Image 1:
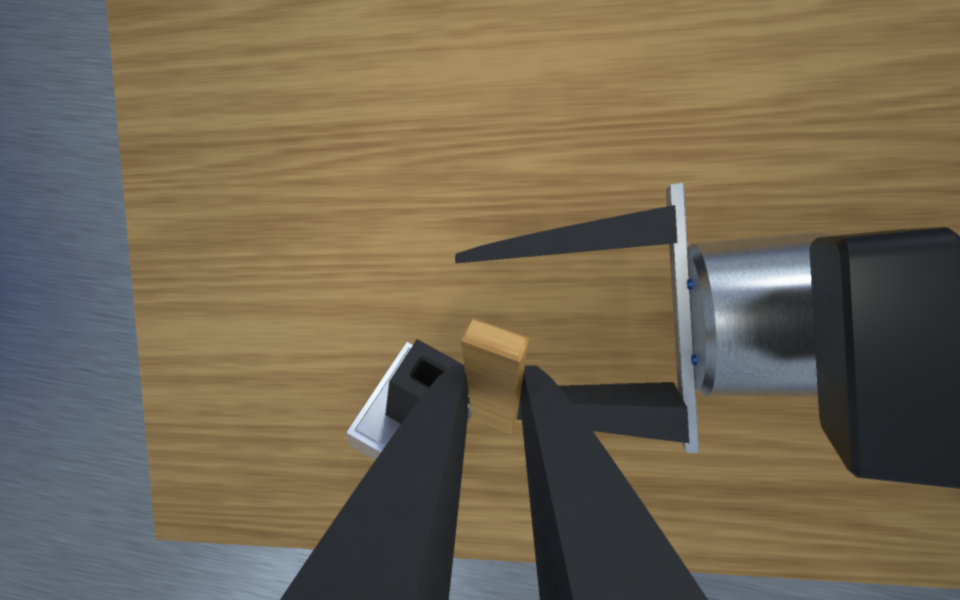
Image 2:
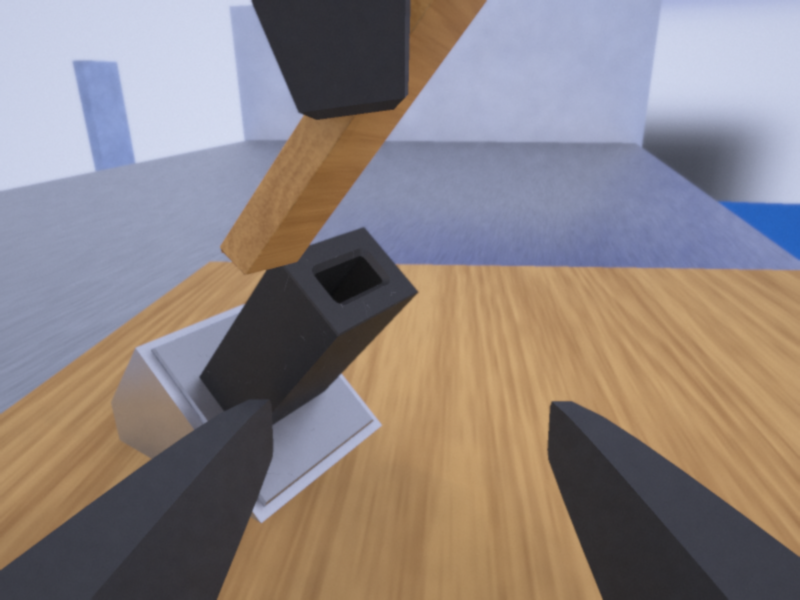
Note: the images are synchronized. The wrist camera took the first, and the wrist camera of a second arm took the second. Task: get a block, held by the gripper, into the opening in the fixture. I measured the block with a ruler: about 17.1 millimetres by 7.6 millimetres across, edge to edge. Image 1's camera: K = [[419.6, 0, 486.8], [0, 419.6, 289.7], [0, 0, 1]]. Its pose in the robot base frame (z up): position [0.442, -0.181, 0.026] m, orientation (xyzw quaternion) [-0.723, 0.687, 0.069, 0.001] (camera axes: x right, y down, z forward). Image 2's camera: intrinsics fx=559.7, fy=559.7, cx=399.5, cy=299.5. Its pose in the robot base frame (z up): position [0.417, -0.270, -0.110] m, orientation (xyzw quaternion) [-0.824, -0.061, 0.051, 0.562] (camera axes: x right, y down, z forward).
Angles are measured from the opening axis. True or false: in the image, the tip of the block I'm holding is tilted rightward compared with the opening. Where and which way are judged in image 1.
True
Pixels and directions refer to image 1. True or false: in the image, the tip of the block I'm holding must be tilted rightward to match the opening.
False
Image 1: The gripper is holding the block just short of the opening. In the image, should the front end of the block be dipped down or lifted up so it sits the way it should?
up
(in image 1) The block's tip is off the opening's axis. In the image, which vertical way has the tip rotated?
Down
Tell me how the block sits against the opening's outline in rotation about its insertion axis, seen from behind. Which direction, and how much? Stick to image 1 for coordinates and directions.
Counterclockwise, 4 degrees
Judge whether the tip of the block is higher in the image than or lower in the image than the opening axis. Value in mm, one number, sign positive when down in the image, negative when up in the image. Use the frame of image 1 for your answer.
+20
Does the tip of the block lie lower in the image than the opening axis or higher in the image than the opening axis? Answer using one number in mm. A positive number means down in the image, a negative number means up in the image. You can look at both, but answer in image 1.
+20
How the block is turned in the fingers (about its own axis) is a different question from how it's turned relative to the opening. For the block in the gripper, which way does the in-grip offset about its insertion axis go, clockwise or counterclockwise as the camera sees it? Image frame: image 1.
clockwise
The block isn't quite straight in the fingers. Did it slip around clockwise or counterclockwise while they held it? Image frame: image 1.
It slipped around clockwise, 21 degrees.
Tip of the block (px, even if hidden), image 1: x=494, y=418
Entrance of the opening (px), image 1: x=435, y=376
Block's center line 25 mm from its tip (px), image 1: x=494, y=398
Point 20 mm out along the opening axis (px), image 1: x=441, y=360
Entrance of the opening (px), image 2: x=352, y=275
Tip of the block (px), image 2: x=258, y=257
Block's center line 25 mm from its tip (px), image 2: x=327, y=157
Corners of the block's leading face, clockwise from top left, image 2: x=220, y=251, x=271, y=241, x=292, y=263, x=243, y=276
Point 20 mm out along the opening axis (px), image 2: x=395, y=221
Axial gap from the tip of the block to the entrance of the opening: 11 mm
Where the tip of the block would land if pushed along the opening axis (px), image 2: x=239, y=289
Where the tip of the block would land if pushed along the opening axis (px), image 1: x=488, y=424
